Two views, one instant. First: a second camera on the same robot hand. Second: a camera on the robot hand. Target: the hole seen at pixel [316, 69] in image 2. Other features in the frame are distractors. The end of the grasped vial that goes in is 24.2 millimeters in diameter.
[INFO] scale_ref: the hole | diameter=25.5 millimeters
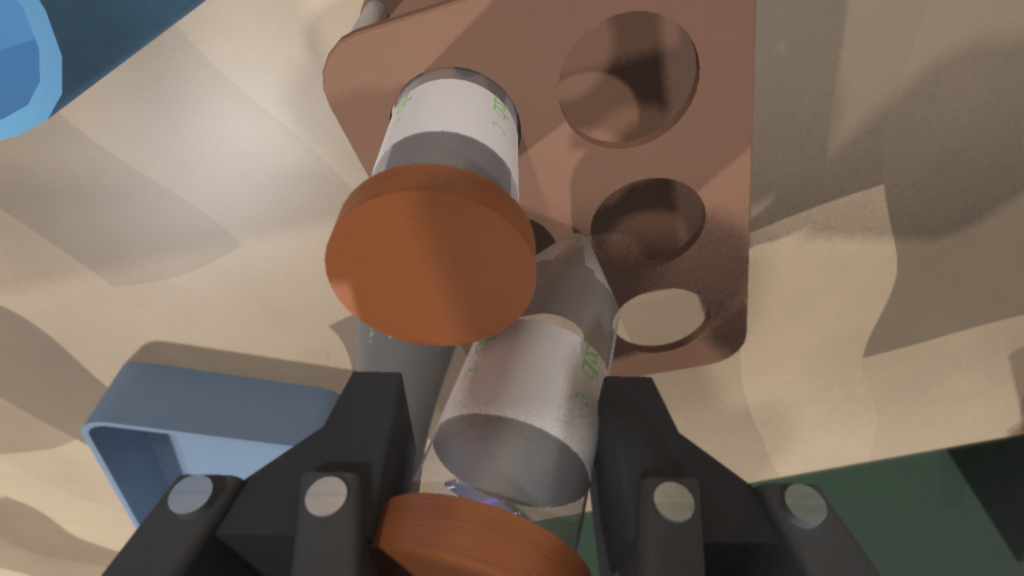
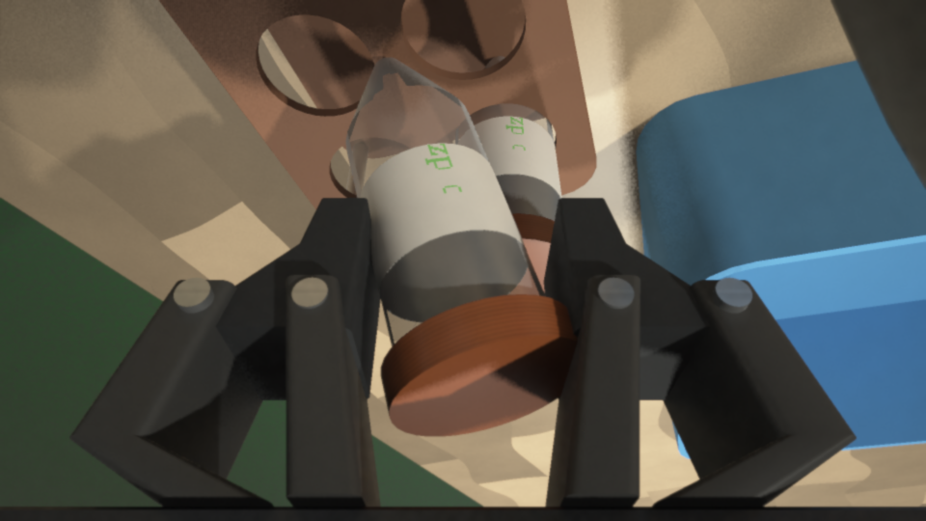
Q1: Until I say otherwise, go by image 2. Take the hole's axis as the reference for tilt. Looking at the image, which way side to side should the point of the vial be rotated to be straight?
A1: Right
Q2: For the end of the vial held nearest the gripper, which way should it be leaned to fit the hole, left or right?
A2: left
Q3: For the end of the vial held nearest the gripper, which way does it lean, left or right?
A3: right
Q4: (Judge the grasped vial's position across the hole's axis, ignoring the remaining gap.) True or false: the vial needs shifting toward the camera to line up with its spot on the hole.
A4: False
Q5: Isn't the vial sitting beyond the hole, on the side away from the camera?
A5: No
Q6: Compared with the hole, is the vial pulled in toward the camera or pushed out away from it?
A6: Pulled in
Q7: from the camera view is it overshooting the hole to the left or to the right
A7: to the right
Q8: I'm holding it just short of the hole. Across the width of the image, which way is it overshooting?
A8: To the right.
